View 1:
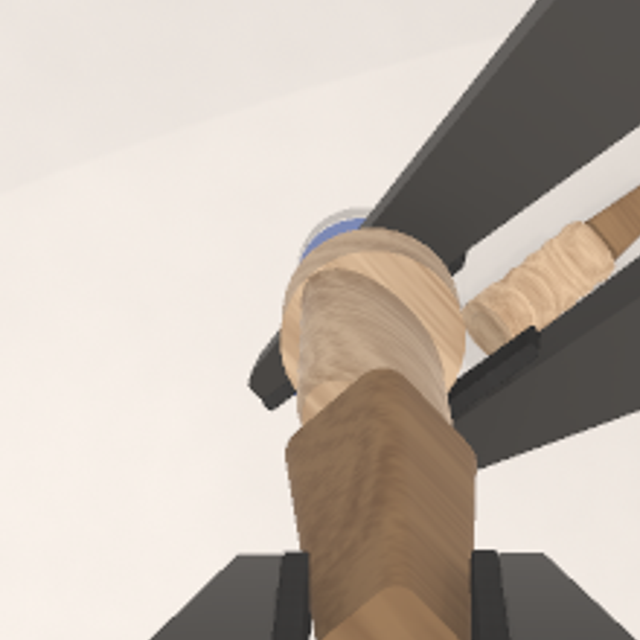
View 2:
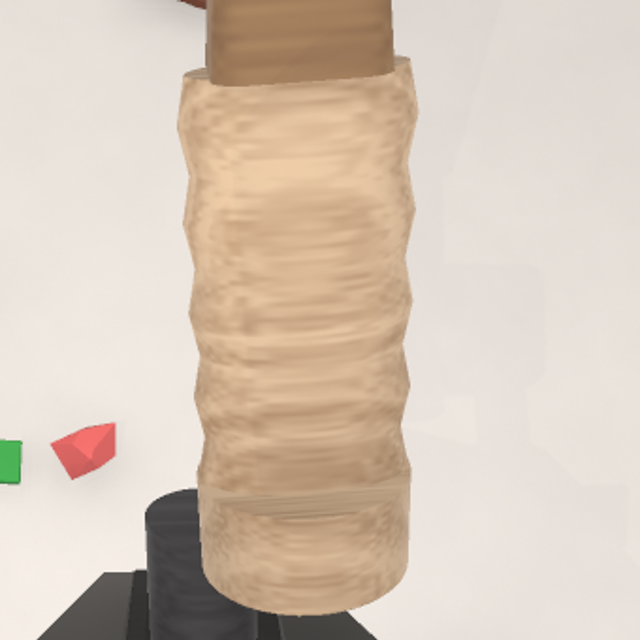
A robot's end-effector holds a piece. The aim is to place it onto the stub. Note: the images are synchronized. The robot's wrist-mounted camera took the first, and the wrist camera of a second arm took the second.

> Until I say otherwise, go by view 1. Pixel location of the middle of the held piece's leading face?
(371, 314)
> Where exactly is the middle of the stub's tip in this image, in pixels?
(353, 437)
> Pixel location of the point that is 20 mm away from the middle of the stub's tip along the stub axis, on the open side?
(350, 497)
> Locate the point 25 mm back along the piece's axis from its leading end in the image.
(375, 384)
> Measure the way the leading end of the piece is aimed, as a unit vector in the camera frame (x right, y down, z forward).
[0.00, -0.37, 0.93]
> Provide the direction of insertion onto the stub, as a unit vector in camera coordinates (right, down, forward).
[0.03, -0.34, 0.94]
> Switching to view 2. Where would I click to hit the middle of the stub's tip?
(201, 513)
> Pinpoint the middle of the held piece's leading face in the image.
(304, 561)
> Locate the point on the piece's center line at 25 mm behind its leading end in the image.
(300, 319)
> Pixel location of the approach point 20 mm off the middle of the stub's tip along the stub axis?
(197, 336)
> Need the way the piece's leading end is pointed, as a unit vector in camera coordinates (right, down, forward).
[0.07, 0.86, 0.50]
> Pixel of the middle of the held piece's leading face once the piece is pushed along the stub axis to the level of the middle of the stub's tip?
(304, 565)
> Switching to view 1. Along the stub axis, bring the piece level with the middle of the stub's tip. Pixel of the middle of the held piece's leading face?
(371, 313)
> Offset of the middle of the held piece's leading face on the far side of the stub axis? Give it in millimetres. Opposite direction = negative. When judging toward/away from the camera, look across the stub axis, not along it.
-15.0
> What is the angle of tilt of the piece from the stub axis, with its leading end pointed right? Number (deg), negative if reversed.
-2
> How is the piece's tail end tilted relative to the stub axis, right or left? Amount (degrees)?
2° right
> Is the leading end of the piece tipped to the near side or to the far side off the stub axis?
near side
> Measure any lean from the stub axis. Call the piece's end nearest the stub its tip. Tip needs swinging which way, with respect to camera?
Away from the camera.
